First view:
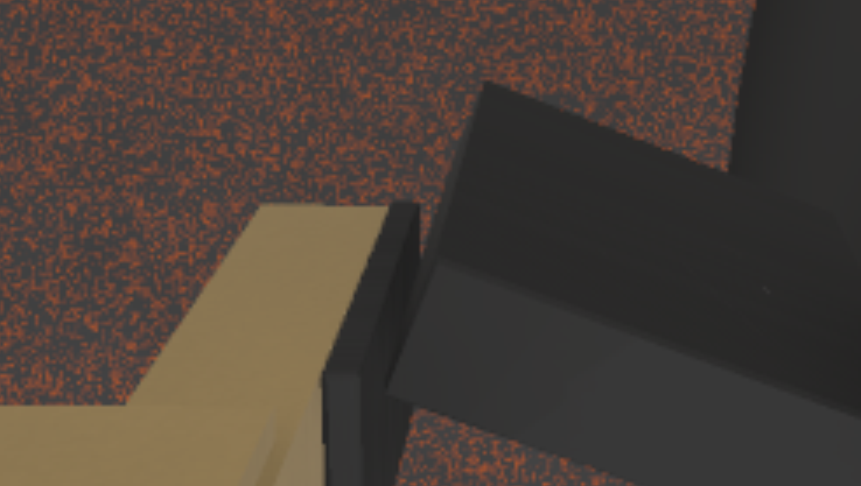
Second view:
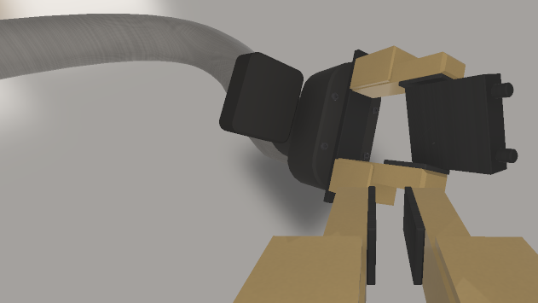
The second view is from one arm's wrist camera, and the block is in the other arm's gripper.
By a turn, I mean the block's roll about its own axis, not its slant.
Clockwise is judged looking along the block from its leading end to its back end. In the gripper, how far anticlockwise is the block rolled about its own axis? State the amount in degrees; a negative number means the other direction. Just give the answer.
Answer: +21.1

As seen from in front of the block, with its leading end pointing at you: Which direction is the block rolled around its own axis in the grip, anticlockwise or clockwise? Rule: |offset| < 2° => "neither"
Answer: Anticlockwise
